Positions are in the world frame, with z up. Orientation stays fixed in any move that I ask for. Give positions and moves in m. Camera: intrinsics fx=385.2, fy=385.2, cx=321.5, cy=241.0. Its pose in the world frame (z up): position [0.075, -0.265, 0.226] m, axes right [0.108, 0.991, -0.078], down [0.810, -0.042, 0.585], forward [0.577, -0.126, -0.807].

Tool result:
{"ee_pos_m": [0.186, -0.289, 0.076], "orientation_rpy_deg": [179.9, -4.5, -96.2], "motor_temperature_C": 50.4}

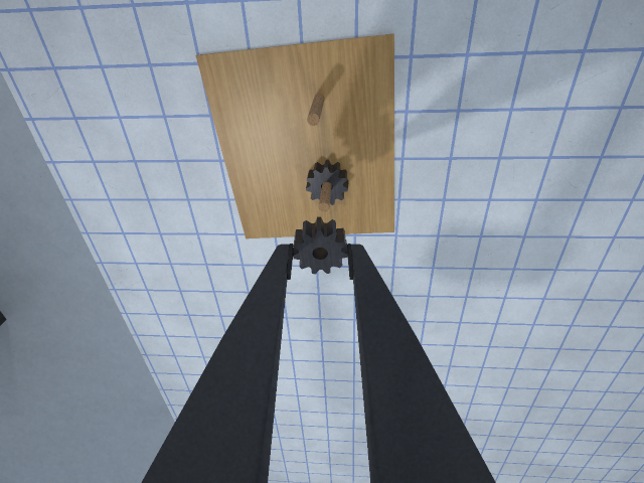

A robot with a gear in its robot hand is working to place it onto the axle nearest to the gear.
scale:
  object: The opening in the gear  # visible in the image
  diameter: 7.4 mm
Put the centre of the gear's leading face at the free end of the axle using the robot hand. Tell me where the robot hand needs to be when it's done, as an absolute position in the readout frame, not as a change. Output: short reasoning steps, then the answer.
Now at [0.186, -0.289, 0.076]
Move by [0.000, -0.001, -0.032]
x: 0.186 + 0.000 = 0.186
y: -0.289 - 0.001 = -0.290
z: 0.076 - 0.032 = 0.044
=> [0.186, -0.290, 0.044]
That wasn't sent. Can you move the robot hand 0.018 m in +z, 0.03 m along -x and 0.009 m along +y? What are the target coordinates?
[0.156, -0.280, 0.094]
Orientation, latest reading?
[179.9, -4.5, -96.2]
